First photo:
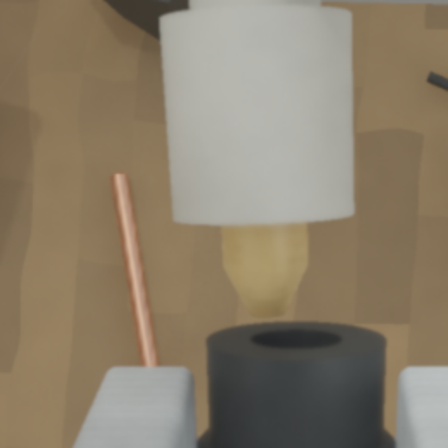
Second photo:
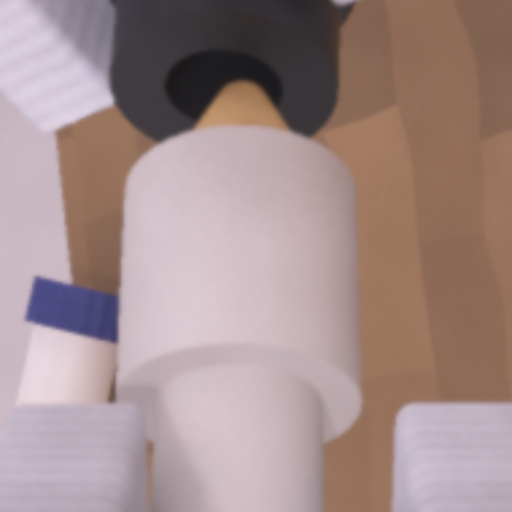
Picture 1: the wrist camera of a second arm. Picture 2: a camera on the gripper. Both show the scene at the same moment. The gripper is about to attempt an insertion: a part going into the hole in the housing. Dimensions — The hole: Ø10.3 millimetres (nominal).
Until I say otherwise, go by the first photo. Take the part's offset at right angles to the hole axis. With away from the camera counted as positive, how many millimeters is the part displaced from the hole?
-1 mm
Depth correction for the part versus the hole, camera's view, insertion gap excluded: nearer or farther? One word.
farther
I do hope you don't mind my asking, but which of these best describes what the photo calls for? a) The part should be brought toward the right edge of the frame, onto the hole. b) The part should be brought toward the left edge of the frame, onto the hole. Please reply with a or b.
a
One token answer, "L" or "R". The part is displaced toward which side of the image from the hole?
L
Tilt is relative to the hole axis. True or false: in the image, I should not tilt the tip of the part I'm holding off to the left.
False
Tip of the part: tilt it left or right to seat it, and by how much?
Left by 2°
